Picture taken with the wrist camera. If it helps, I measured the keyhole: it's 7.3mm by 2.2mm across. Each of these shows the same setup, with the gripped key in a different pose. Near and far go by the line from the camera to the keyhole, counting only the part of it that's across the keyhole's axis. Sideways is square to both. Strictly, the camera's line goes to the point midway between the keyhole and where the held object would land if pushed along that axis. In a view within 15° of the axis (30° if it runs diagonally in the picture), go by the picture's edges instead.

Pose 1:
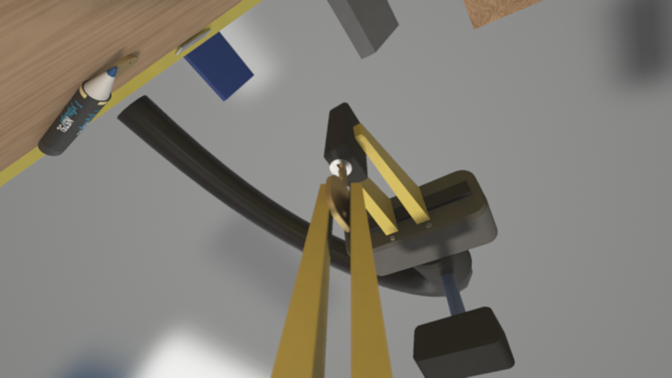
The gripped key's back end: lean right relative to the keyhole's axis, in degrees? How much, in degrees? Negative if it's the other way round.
0
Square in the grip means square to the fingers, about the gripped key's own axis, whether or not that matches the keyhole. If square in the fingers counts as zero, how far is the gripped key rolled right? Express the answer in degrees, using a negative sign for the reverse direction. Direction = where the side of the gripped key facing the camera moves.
-26
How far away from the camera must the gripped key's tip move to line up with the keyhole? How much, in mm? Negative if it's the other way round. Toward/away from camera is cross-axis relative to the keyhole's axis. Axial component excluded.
+3
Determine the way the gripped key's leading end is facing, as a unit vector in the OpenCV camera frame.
[0.03, -0.66, 0.75]

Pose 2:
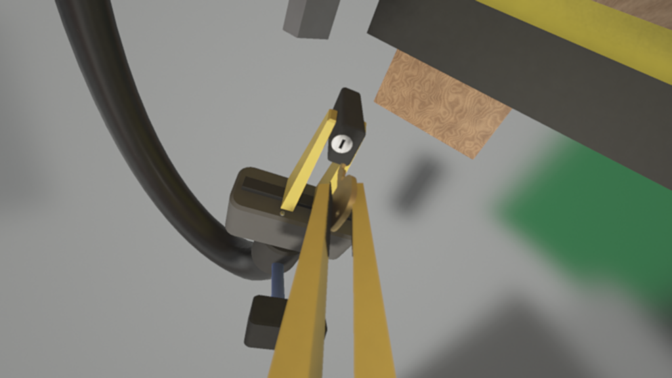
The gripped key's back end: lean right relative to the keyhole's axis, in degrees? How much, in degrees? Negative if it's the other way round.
-1
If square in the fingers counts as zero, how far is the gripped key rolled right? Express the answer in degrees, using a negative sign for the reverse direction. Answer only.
+32
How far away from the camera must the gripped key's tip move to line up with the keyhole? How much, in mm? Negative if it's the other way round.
-4
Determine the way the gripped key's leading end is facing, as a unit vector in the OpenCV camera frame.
[0.04, -0.65, 0.76]

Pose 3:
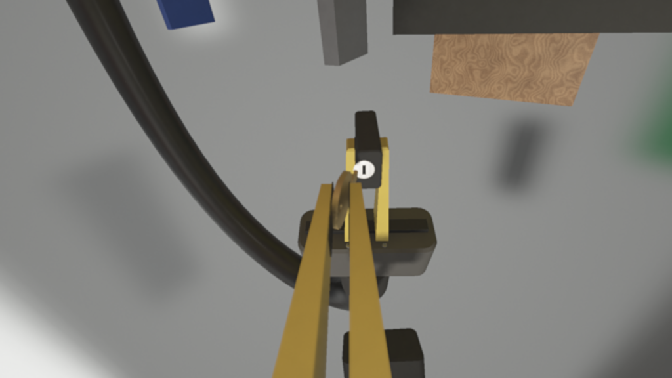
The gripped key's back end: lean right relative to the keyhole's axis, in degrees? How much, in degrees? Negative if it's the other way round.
-13
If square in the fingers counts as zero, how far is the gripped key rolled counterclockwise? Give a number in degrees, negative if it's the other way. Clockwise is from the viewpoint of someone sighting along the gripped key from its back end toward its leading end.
-6
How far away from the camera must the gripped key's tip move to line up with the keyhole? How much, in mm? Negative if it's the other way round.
+3
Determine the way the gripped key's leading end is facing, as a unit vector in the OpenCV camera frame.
[0.28, -0.46, 0.84]

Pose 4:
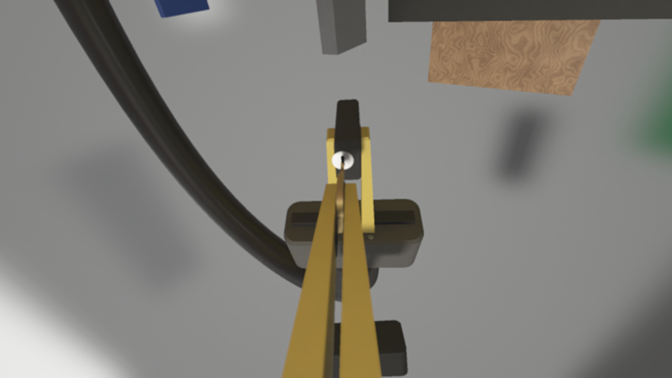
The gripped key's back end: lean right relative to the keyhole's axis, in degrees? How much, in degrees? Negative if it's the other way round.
0
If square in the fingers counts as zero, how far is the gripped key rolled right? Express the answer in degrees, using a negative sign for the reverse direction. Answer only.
0
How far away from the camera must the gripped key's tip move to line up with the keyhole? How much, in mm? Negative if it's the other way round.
0
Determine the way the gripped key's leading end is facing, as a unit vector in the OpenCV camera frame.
[0.04, -0.65, 0.76]

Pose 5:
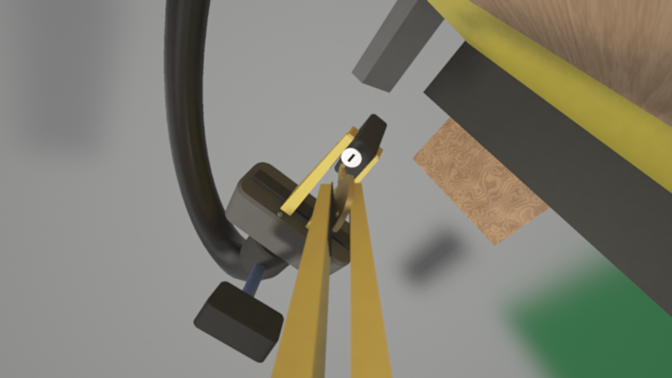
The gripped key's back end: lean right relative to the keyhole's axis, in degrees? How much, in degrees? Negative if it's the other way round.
+16
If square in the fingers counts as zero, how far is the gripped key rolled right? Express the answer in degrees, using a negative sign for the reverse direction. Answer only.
+26
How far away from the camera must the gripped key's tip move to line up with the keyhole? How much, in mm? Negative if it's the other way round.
+2
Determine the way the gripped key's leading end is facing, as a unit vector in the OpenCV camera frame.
[0.04, -0.65, 0.76]

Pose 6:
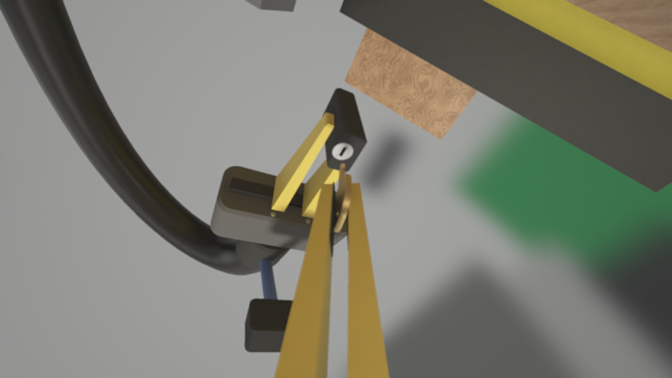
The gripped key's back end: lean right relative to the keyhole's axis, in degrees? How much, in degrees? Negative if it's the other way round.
-6
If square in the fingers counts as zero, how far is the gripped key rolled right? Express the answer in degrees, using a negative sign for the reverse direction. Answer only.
+19
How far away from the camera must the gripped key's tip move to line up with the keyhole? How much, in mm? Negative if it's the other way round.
0
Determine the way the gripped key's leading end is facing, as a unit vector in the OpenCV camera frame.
[0.04, -0.65, 0.76]

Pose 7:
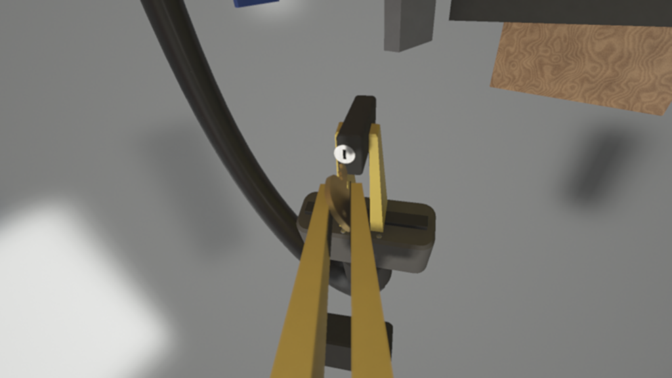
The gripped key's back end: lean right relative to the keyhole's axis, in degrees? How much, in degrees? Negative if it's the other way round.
+11
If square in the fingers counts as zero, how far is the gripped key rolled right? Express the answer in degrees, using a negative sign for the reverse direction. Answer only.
-27
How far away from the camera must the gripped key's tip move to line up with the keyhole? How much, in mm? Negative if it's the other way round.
-1
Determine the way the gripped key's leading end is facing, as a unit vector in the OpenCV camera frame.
[0.04, -0.65, 0.76]

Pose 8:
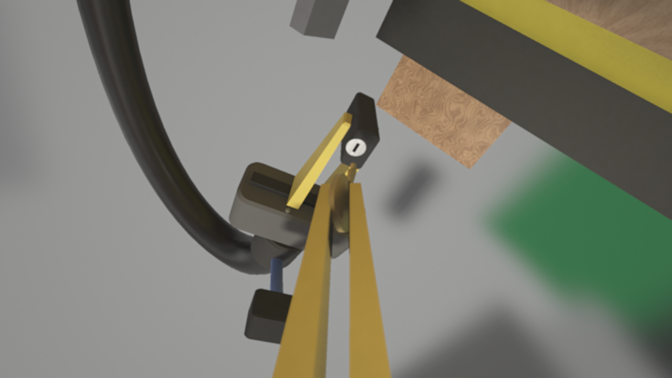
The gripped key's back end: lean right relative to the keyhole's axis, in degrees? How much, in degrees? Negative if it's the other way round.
-11
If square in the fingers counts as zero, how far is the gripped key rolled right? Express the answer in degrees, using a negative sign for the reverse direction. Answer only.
-13
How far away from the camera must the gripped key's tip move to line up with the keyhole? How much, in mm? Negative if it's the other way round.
+2
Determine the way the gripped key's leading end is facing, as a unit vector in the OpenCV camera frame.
[0.23, -0.65, 0.72]
